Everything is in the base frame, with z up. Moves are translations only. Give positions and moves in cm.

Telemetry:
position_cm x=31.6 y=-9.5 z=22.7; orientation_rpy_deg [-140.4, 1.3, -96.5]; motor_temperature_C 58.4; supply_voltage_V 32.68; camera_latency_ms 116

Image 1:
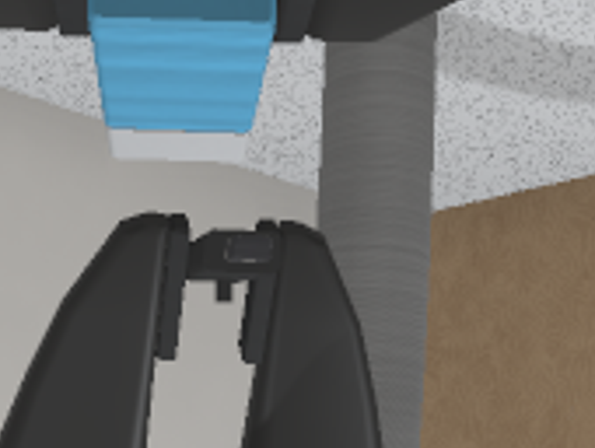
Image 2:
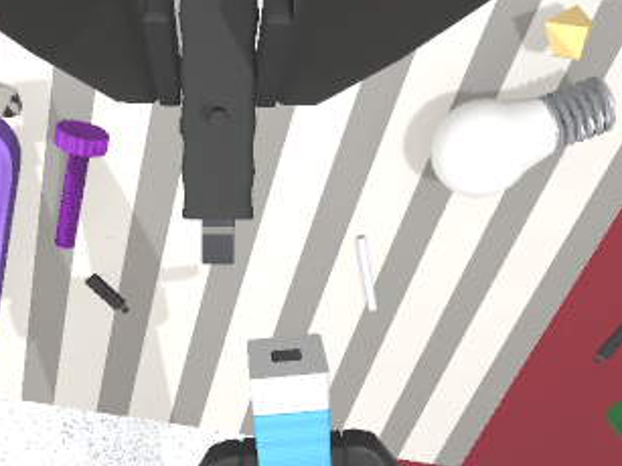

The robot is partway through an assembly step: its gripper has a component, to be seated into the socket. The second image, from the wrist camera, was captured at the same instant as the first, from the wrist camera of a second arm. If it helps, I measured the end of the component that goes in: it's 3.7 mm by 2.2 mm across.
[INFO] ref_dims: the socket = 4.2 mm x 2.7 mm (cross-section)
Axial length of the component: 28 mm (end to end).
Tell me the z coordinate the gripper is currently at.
22.7
